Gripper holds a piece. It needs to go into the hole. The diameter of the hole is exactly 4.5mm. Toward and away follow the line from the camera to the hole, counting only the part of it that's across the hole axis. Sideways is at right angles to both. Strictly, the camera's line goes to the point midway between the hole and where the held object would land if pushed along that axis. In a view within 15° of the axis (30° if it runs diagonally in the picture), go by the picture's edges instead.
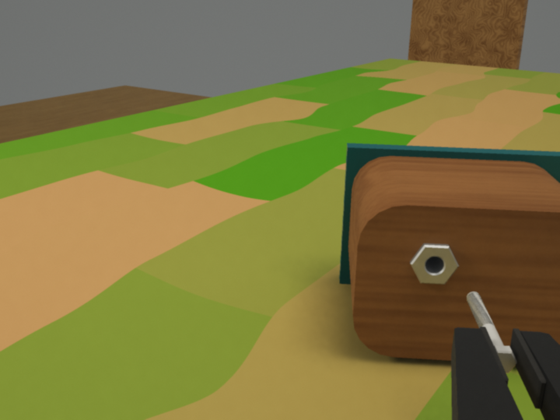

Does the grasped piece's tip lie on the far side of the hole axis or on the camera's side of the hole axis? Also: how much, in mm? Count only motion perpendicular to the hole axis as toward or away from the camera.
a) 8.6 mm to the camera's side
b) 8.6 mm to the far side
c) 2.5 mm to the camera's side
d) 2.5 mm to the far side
d
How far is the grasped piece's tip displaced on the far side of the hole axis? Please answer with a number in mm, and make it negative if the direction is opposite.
2.5
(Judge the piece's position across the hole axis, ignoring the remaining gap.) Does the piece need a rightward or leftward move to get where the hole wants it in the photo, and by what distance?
Leftward, 5.4 mm
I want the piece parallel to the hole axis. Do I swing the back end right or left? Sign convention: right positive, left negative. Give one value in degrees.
0
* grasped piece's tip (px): (473, 297)
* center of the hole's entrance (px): (434, 265)
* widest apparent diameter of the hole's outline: 19 px
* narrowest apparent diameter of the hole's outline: 17 px
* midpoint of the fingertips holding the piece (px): (497, 339)
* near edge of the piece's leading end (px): (470, 291)
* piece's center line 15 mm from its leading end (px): (488, 331)
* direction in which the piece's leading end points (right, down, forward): [0.06, -0.32, 0.95]
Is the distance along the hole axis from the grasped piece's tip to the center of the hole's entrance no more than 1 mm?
no
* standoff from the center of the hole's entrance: 16.6 mm
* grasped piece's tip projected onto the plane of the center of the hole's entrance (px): (459, 266)
